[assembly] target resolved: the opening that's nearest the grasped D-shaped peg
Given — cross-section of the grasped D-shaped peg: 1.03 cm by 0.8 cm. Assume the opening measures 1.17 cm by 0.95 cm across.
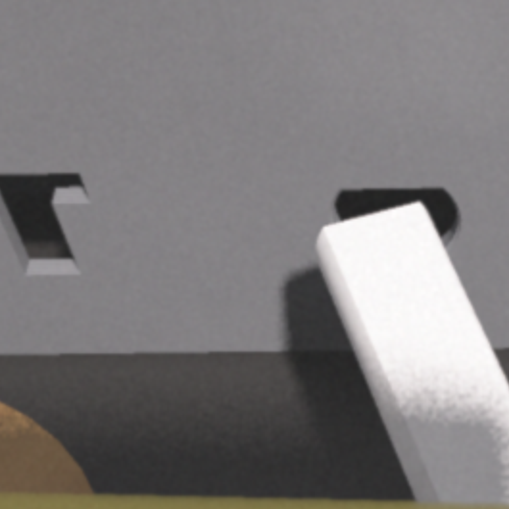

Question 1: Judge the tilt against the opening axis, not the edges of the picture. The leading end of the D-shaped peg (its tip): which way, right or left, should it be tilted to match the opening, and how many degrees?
Right, 22°
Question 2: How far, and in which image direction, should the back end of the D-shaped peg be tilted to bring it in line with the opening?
22° to the left
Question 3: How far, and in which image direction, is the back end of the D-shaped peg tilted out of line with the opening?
22° to the right
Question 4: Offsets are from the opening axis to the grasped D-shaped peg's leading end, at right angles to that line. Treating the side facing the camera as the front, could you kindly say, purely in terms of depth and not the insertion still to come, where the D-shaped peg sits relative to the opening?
In front of it
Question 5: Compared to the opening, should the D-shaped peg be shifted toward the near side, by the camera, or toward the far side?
Toward the far side, 6.8 mm.
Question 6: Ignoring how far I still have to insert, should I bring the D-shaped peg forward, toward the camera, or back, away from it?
I should bring it back.
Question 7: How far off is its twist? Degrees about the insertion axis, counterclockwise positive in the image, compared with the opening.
-3
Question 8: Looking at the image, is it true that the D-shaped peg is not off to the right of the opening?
Yes
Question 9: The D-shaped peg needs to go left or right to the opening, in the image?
Right
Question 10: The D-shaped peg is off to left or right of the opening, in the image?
Left
